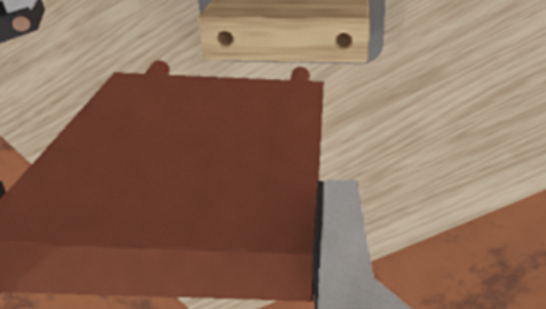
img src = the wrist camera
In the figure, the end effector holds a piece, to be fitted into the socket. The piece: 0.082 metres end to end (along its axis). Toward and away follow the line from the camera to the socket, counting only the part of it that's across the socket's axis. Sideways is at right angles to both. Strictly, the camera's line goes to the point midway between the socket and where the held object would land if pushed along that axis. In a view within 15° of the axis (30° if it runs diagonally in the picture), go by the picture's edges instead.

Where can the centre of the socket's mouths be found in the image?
(284, 39)
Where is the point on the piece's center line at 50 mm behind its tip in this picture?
(190, 165)
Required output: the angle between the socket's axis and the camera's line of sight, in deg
28°
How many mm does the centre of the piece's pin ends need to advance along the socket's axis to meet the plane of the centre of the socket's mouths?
29.5 mm
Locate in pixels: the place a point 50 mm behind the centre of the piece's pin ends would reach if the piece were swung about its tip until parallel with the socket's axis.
(181, 170)
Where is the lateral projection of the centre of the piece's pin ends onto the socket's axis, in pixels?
(271, 77)
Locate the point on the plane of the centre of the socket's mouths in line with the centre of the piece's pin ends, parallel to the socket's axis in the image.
(249, 34)
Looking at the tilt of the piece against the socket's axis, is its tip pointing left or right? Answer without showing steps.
left
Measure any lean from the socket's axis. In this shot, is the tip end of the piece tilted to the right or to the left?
It's tilted to the left.
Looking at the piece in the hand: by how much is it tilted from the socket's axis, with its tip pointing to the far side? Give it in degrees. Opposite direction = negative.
+3
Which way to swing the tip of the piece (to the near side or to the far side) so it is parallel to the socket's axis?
near side
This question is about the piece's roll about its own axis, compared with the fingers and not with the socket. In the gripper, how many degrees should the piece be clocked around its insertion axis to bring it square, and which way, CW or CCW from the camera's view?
3° CCW
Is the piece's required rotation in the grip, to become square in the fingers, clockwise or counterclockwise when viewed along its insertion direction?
Counterclockwise
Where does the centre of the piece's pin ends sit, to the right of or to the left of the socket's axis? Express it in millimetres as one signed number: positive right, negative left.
-13.5
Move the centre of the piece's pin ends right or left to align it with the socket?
right
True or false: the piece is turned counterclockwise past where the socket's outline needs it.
False
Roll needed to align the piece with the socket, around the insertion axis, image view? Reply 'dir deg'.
ccw 3
